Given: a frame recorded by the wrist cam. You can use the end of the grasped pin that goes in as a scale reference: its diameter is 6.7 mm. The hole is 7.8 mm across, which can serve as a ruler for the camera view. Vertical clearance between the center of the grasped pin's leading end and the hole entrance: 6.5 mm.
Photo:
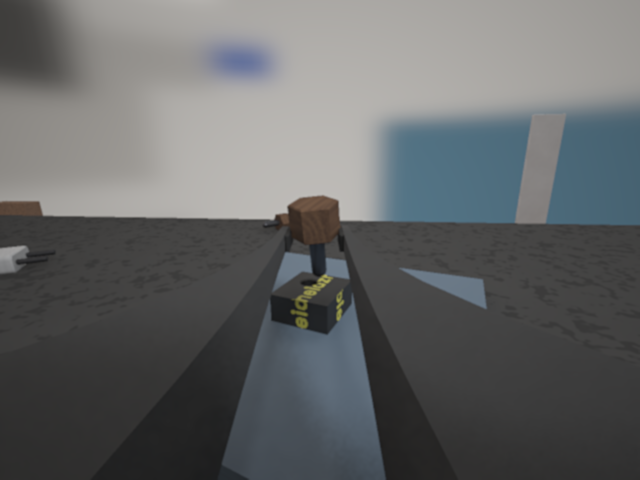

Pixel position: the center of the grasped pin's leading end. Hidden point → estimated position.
(319, 275)
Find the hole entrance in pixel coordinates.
(309, 282)
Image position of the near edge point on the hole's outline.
(309, 285)
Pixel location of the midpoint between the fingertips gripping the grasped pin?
(315, 232)
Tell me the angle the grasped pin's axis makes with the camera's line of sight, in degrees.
59°
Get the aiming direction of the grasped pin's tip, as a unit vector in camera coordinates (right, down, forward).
[0.08, 0.91, 0.42]
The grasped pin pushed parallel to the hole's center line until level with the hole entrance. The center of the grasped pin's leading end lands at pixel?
(319, 289)
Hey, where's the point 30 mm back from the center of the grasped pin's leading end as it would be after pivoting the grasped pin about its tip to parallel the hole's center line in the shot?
(318, 207)
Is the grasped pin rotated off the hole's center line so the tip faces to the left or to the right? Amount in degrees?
right, 4°
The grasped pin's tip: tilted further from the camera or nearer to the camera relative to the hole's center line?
further
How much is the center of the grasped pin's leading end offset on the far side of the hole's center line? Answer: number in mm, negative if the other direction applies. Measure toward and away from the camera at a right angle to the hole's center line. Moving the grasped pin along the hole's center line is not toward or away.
-8.5
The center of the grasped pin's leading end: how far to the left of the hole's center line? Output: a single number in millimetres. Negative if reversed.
-4.8
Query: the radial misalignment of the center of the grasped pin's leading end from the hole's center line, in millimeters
9.8 mm
